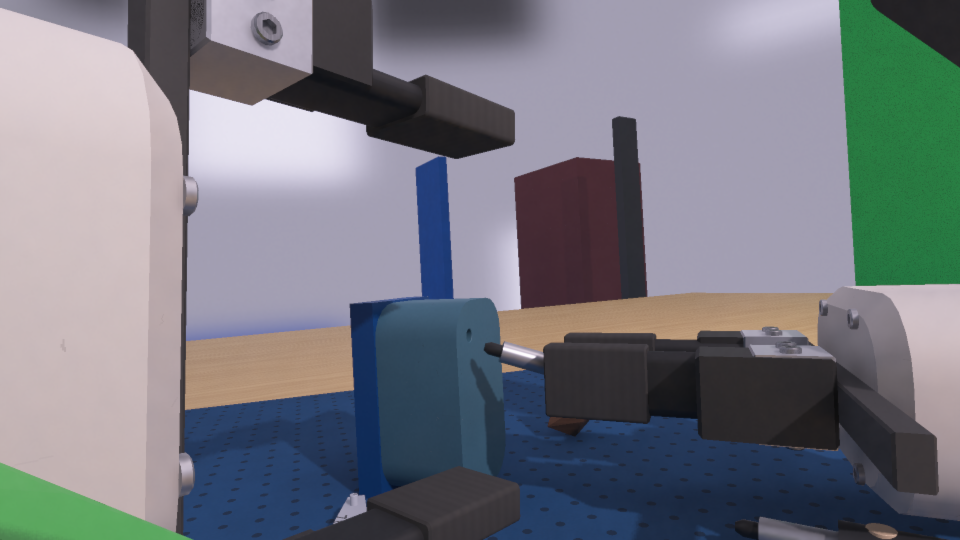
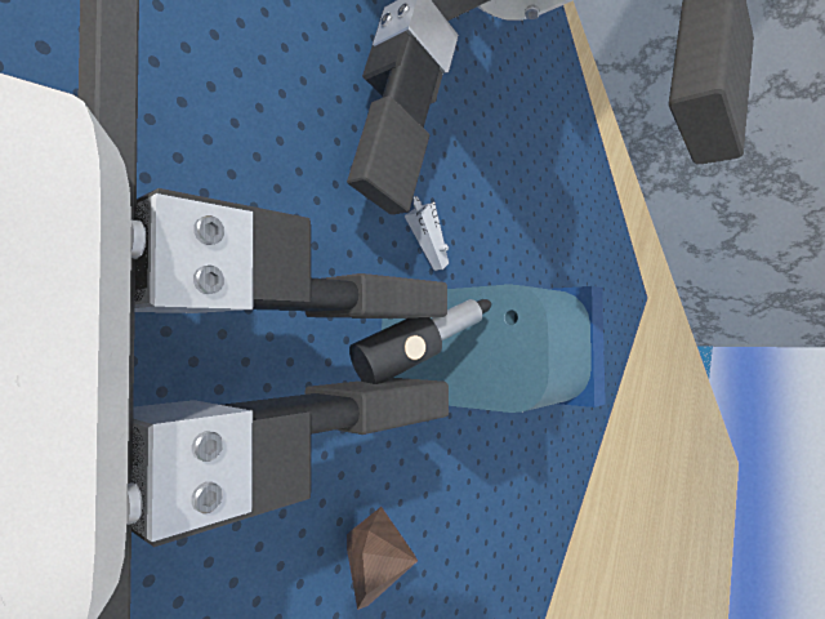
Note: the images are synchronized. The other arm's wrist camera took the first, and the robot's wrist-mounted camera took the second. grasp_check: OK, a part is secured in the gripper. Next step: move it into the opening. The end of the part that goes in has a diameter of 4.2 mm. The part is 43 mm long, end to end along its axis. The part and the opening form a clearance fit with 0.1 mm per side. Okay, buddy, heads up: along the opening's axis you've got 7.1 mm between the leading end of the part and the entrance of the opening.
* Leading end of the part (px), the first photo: x=484, y=346
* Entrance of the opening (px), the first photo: x=469, y=335
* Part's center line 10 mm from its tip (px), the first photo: x=514, y=355
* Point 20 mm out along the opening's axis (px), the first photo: x=526, y=335
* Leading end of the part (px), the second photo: x=488, y=303
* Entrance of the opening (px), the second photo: x=510, y=317
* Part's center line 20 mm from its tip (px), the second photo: x=434, y=330
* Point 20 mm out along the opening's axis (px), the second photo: x=472, y=315
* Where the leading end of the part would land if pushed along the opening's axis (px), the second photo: x=501, y=304
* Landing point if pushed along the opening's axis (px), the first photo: x=464, y=346
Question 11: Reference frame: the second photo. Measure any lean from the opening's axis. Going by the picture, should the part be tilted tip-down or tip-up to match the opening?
tip-down
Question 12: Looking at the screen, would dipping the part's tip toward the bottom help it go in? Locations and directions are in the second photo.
Yes
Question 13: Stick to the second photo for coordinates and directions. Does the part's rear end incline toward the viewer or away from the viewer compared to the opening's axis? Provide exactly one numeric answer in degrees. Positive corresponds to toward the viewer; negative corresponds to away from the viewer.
-18
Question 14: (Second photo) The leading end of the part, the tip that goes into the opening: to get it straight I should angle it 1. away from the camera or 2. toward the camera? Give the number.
1
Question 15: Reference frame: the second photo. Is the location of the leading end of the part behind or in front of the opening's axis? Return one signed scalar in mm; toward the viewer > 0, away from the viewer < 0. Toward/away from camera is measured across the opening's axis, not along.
-3.5
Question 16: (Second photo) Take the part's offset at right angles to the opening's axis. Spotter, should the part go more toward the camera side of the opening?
Yes
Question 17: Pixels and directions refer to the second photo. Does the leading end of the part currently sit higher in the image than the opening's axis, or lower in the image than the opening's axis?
Higher
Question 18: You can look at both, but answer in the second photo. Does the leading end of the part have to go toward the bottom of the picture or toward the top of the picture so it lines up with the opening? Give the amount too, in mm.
3.8 mm down
